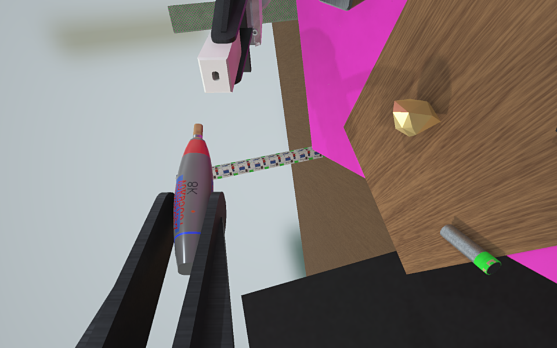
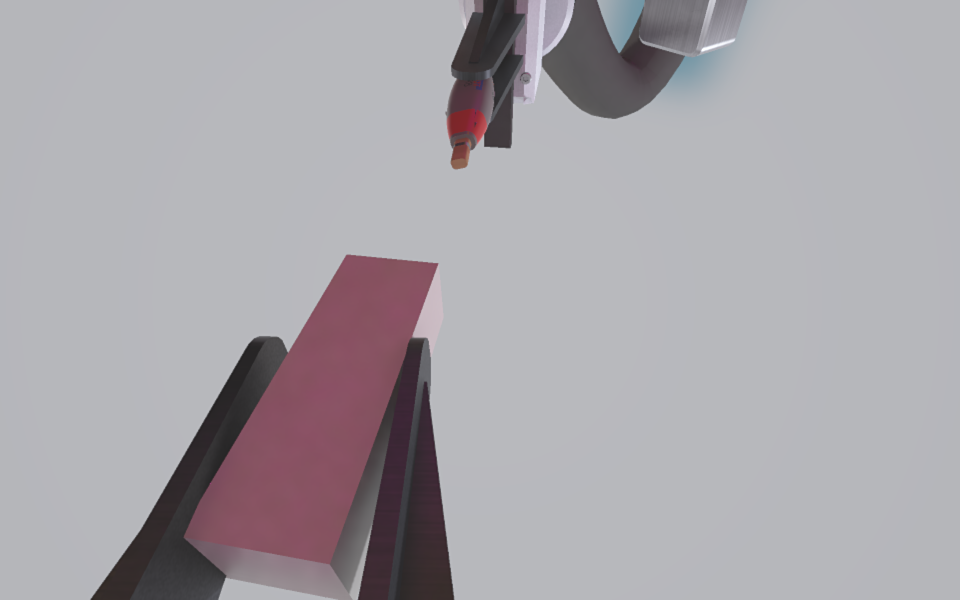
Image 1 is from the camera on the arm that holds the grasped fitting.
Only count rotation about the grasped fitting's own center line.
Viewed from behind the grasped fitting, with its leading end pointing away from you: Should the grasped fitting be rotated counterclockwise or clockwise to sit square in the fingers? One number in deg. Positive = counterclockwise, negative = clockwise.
15
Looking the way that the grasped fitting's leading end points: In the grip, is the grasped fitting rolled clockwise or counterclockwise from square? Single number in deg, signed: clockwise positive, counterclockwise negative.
15
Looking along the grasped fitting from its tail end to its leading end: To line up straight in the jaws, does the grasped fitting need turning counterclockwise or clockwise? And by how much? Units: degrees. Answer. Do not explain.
15° counterclockwise
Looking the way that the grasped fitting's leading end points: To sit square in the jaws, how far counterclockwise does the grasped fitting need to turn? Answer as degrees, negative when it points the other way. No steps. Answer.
15
